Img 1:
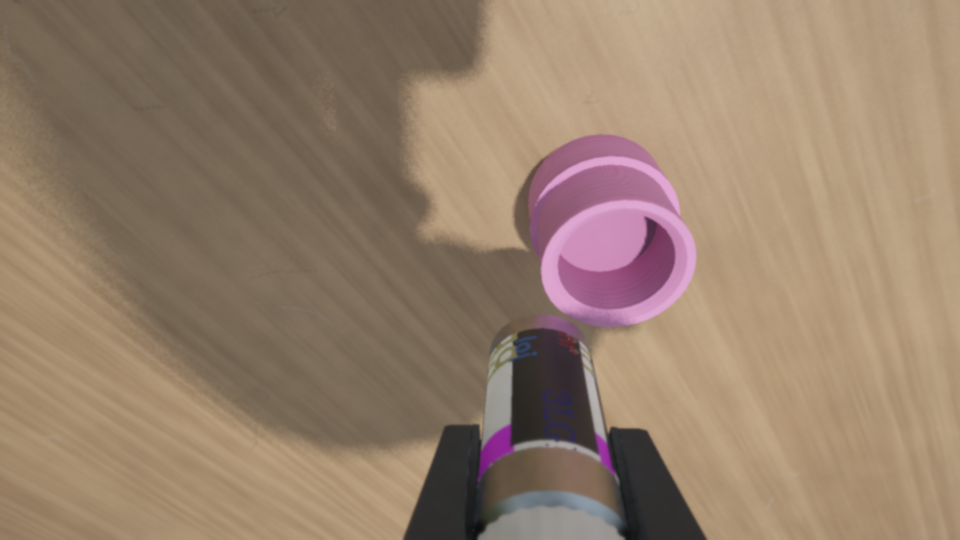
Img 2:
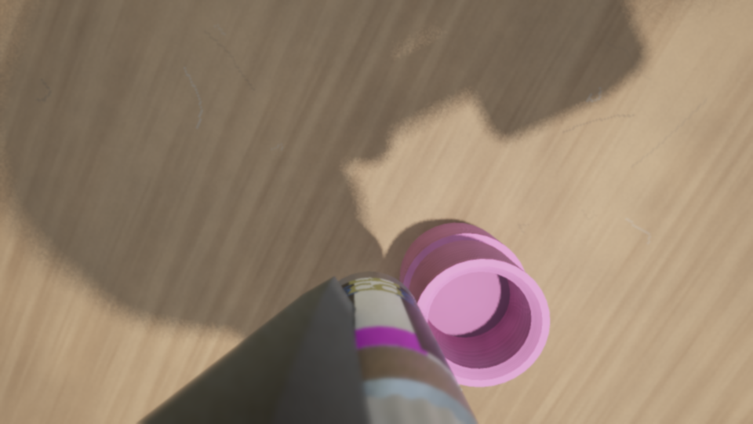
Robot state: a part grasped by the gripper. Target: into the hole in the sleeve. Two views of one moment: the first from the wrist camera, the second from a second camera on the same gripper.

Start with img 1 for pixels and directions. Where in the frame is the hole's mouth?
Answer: (617, 268)
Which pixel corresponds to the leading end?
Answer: (539, 352)
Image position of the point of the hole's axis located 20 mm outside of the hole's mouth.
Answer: (635, 325)
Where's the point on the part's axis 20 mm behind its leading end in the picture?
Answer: (542, 408)
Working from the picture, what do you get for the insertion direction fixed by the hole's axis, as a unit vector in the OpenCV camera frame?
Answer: [0.06, -0.55, 0.83]
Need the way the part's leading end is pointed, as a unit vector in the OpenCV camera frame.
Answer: [0.07, -0.46, 0.89]
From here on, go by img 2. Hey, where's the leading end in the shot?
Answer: (368, 319)
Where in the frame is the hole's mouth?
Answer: (481, 324)
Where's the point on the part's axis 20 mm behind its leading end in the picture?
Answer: (372, 357)
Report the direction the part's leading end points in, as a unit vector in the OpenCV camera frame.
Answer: [-0.06, -0.09, 0.99]
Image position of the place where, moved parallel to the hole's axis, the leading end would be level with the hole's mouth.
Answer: (368, 314)
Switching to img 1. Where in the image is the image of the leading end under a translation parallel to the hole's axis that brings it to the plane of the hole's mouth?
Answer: (538, 344)
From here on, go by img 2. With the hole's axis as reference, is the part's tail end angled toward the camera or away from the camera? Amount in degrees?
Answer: 2.6° toward
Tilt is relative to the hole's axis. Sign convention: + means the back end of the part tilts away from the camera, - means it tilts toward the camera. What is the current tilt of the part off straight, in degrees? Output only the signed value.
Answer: -2.6
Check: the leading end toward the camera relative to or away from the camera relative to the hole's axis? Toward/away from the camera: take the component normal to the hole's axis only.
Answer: Toward
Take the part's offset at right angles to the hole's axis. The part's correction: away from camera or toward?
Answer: Away from the camera.
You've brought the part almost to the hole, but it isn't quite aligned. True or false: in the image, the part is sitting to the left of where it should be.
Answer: True
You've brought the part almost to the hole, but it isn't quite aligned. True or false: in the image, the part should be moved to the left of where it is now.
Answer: False
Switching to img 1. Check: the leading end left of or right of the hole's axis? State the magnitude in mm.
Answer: 21.3 mm left
